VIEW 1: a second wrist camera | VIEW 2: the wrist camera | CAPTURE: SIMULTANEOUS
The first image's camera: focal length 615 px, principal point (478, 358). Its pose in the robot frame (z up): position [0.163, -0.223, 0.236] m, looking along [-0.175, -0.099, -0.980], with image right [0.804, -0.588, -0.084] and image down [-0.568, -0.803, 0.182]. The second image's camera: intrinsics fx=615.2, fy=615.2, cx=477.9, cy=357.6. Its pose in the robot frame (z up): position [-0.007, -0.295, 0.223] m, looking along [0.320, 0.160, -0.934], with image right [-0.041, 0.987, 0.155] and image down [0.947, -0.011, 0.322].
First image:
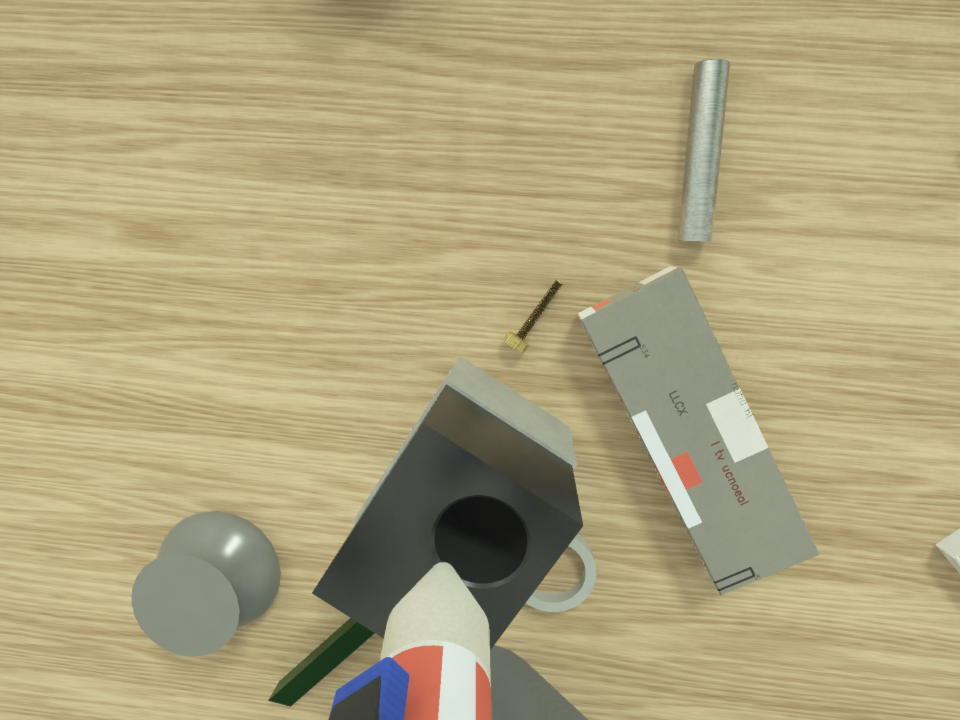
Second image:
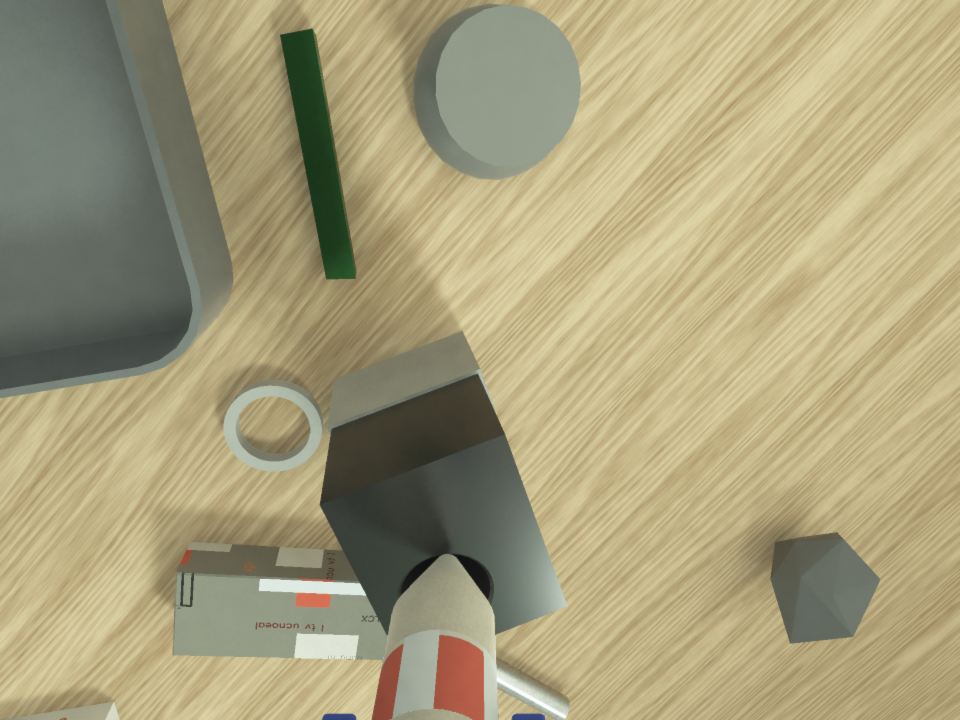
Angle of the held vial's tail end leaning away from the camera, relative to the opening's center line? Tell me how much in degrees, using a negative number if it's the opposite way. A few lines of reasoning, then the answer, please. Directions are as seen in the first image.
Tip at (443, 571)
30 mm back along its center line: (435, 661)
If it were straight, that would be at (423, 645)
The difference has a component of 13.8 px away from the camera
At about 4.13 px/mm, that's 13.8 / 4.13 = 3.3 mm
Its tail end leans asin(3.3 / 30) = 6° that way, so its tip points towards the camera
So: 6
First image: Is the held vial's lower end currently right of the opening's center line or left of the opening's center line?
Left
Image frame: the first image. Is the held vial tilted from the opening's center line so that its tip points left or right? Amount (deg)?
Left, 6°
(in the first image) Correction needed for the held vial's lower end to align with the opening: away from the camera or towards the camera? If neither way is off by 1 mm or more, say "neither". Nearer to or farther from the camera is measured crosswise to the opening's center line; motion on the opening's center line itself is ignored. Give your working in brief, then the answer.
The first image: tip at (443, 571), opening at (480, 542)
The second image: tip at (447, 563), opening at (446, 594)
Let g be the gap along the axis, d the offset away from the first image's camera, and s the offset to the right in the first image
s ≈ -7.9 mm
In the first image it looks 8.9 mm out along the axis: 0.46 g + 0.89 d + 0.04 s = 8.9
In the second image it looks -7.4 mm out along the axis: 0.65 g - 0.64 d + 0.42 s = -7.4
Solving: g = 2.6 mm, d = 9.0 mm
So: Towards
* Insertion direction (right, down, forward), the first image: [0.08, -0.18, 0.98]
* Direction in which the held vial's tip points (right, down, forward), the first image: [0.00, -0.31, 0.95]
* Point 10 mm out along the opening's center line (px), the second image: (450, 621)
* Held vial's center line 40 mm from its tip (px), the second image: (437, 690)
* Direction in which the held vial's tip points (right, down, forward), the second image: [0.00, -0.31, 0.95]
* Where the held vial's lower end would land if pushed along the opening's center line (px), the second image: (446, 557)
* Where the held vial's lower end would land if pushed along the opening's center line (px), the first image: (444, 566)
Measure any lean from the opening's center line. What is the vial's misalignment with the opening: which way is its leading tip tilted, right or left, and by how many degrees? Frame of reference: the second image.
Right, 9 degrees
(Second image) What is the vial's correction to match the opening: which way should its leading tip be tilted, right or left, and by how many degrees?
Left, 9 degrees
